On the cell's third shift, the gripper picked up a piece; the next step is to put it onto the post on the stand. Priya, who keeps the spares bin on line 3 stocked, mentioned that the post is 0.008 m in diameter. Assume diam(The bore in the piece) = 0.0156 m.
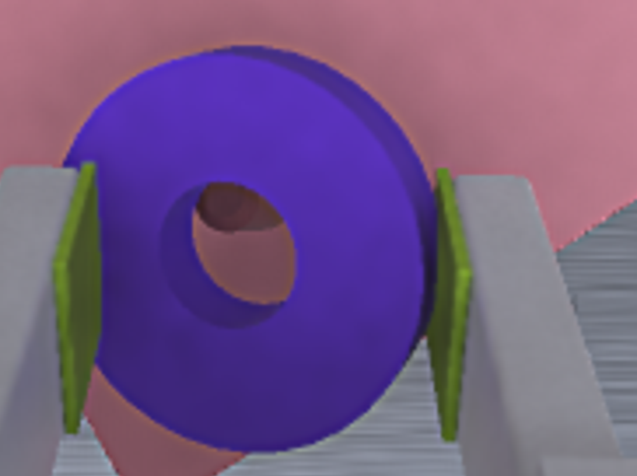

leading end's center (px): (256, 234)
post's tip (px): (223, 197)
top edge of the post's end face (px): (223, 178)
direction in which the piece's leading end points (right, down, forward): [0.37, -0.07, 0.93]
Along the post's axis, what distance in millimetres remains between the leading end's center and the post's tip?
Can't tell exactly from nearly end-on: probably 0 to 14 mm. A look from the side would help.
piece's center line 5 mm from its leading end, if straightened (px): (248, 235)
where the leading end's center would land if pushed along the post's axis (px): (266, 233)
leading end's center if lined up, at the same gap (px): (211, 197)
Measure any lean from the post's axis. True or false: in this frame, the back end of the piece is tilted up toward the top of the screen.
False
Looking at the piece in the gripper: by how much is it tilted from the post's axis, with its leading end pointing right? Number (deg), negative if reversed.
+12
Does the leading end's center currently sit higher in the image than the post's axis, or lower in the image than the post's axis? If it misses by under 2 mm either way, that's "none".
lower
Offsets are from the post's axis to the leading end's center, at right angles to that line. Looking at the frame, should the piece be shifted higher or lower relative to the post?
Higher
